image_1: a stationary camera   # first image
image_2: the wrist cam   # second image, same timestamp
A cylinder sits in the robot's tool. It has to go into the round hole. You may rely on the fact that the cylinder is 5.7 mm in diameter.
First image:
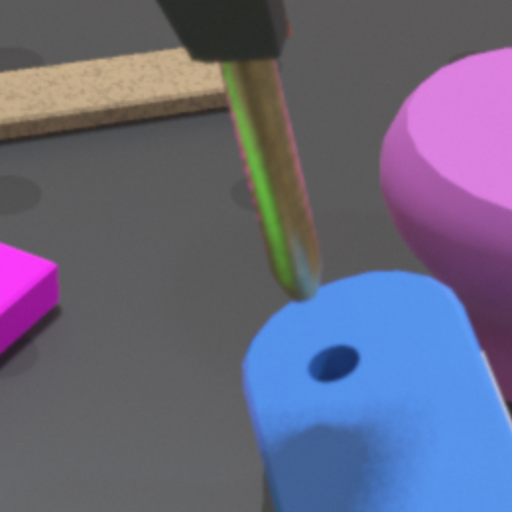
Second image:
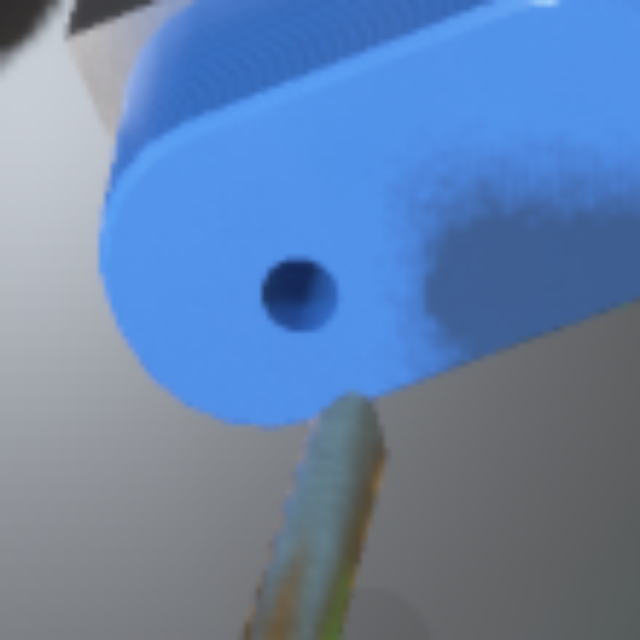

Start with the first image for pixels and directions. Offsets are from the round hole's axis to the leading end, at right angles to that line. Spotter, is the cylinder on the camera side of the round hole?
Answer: Yes
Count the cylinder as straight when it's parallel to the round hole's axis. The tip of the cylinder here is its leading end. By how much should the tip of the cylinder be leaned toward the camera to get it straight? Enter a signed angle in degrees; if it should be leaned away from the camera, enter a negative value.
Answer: -11°
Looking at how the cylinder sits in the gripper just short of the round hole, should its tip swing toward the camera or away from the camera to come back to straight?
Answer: Its tip should swing 11° away from the camera.
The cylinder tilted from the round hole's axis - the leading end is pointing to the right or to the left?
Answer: left
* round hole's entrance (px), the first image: [333, 363]
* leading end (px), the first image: [303, 296]
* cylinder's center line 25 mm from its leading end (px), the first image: [251, 79]
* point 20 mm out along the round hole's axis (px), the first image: [280, 230]
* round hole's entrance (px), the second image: [300, 295]
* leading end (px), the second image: [356, 411]
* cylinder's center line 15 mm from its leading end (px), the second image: [308, 578]
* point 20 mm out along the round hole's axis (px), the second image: [297, 499]
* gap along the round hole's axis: 14.1 mm
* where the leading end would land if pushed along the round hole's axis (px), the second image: [352, 276]
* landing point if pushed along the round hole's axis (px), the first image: [340, 388]
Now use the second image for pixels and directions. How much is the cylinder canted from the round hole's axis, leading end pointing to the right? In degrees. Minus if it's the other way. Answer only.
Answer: 13
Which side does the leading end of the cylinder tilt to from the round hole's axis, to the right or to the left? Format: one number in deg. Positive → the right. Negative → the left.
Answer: 13
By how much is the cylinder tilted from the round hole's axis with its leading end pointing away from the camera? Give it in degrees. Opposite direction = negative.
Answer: 2
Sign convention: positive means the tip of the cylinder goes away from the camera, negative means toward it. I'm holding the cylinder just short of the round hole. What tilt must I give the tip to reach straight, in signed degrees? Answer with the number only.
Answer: -2
